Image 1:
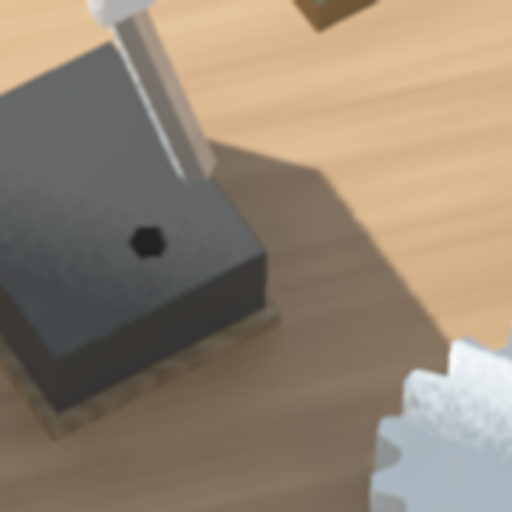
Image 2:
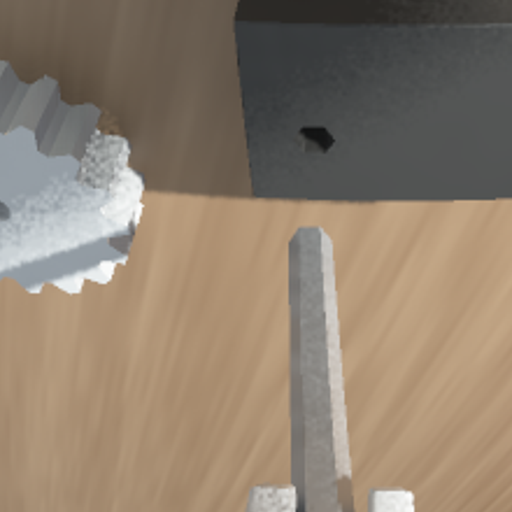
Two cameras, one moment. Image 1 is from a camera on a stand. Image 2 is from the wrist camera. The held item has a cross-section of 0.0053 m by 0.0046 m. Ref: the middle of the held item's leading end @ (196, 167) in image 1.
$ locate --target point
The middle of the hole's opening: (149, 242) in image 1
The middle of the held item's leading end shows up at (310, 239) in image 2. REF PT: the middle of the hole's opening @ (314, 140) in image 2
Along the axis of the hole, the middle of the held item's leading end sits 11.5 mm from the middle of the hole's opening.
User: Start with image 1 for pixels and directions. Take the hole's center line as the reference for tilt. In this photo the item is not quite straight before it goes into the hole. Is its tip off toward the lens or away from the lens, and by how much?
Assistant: Away from the lens, 2°

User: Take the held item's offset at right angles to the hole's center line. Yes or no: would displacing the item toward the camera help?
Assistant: Yes

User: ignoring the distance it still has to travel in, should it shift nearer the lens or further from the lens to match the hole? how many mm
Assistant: nearer the lens, 3.7 mm

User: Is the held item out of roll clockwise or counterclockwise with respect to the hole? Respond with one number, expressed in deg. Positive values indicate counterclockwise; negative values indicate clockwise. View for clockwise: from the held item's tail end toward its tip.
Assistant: 1

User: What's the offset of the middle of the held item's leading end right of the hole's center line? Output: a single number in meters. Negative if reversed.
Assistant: 0.0059

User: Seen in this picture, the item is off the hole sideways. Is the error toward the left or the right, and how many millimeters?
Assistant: Toward the right, 5.9 mm
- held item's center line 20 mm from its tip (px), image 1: (157, 82)
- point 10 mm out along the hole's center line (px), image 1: (149, 198)
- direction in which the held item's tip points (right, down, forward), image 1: [0.29, 0.44, 0.85]
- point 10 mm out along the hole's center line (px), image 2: (308, 195)
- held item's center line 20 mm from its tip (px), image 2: (314, 344)
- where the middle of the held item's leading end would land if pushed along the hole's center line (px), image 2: (316, 176)
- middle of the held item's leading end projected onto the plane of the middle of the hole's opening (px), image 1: (195, 218)

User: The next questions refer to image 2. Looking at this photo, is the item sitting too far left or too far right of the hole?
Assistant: It's sitting too far right.
